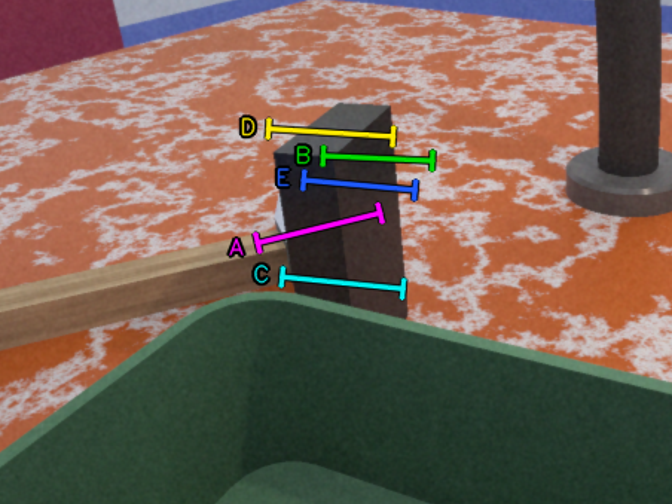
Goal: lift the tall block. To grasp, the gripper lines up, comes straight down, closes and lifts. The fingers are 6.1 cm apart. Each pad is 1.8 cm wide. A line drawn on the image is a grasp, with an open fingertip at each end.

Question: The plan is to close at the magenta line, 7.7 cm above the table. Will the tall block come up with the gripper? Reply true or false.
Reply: false
